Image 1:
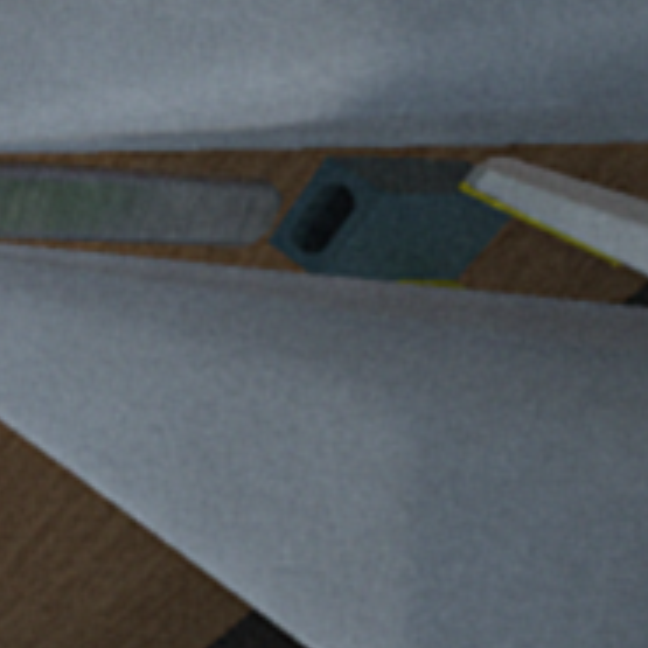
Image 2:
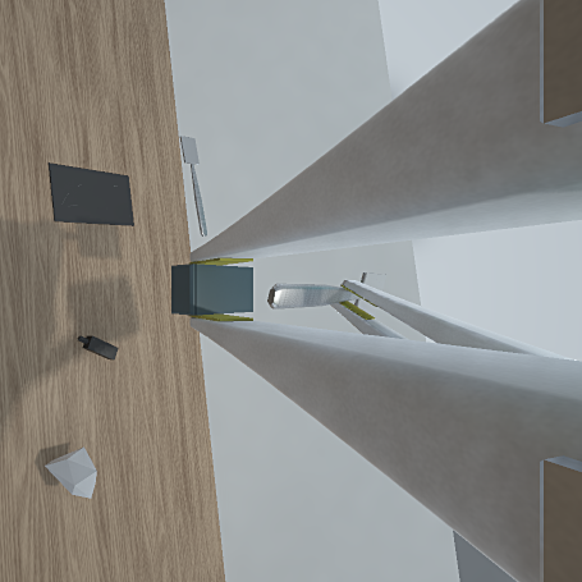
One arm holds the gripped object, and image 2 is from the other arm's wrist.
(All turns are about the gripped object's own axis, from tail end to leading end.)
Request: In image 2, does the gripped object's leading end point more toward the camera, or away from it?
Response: Toward
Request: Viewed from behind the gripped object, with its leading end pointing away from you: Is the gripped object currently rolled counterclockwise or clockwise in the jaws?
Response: Clockwise
